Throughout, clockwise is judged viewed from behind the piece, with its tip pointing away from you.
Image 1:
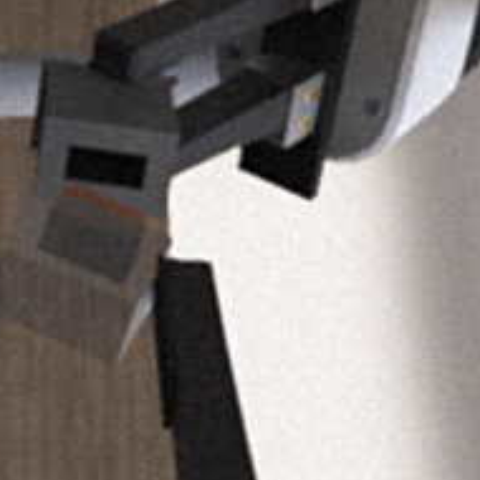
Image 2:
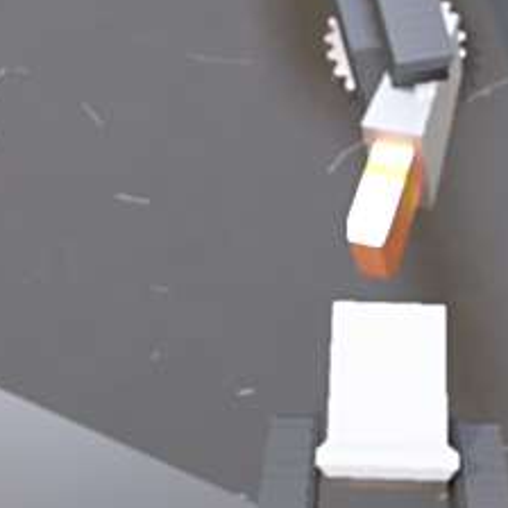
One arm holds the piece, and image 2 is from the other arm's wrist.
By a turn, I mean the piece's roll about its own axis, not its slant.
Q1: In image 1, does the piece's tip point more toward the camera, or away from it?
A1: Away

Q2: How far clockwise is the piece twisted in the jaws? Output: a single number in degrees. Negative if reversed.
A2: +18

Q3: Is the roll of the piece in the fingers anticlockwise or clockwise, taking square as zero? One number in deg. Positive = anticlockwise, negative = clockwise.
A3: -18

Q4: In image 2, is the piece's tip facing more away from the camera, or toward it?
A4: Toward
